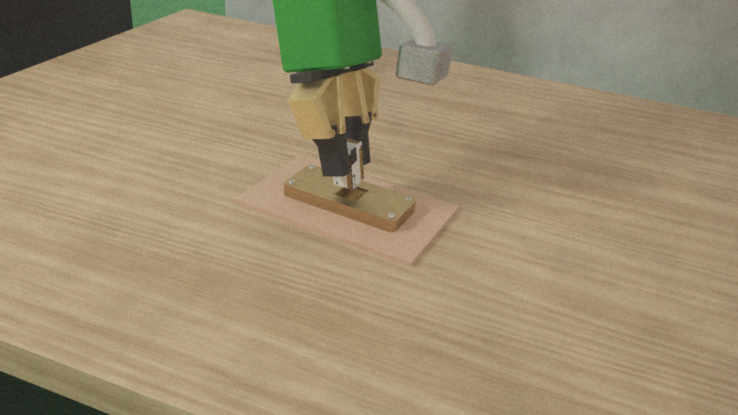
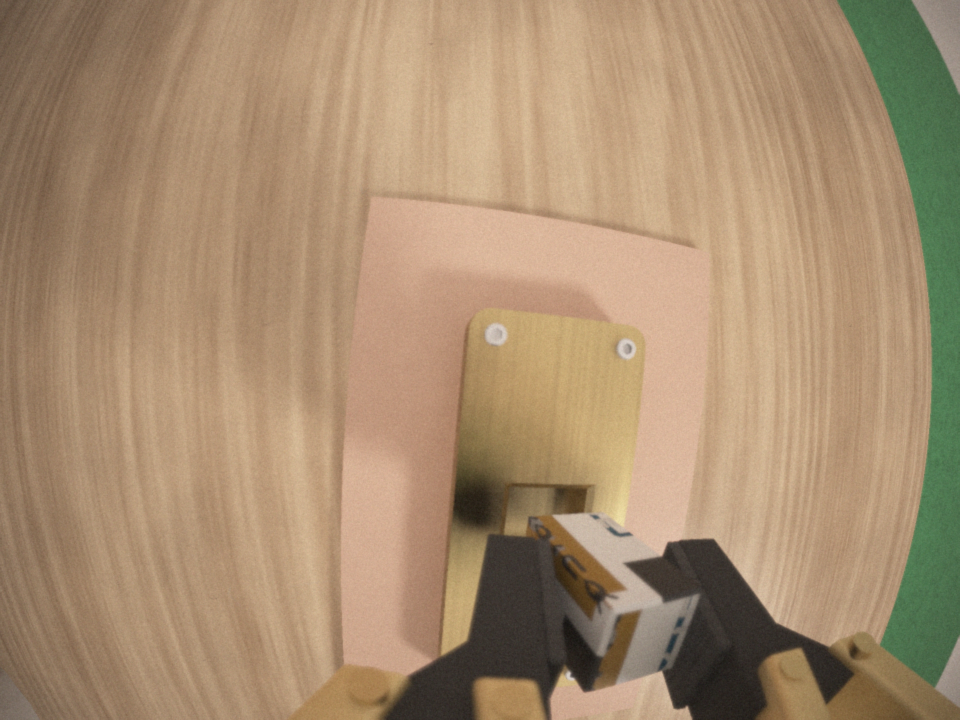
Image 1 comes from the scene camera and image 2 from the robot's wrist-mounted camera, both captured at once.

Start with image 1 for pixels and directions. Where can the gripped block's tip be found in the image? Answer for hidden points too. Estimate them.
(349, 181)
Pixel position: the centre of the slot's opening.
(350, 191)
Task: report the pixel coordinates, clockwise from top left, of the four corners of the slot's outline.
(334, 193), (345, 183), (366, 190), (355, 200)
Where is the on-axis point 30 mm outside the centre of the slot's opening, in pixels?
(353, 156)
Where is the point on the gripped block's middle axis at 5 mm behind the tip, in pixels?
(348, 176)
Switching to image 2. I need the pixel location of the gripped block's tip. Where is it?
(559, 549)
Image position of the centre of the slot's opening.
(546, 528)
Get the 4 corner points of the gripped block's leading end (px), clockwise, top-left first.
(530, 518), (598, 514), (584, 576), (519, 583)
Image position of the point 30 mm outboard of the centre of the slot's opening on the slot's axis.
(595, 592)
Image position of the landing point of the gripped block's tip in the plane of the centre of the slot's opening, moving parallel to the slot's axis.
(548, 534)
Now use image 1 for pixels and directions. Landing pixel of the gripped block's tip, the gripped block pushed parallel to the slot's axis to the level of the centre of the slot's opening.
(348, 191)
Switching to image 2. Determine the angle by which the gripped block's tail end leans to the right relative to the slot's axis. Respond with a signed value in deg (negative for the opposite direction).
7
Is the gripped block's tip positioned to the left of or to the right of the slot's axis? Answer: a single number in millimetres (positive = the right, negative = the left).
0
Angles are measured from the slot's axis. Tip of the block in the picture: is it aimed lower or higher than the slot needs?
higher
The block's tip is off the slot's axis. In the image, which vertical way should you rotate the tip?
Down
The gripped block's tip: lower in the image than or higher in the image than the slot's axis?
lower
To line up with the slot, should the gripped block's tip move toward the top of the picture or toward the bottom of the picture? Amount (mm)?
up, 2 mm
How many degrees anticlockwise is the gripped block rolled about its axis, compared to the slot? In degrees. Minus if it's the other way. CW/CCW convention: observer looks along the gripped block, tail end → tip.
0
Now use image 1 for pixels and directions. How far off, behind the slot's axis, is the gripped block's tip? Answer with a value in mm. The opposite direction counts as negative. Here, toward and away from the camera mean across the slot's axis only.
0
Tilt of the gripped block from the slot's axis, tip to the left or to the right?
right
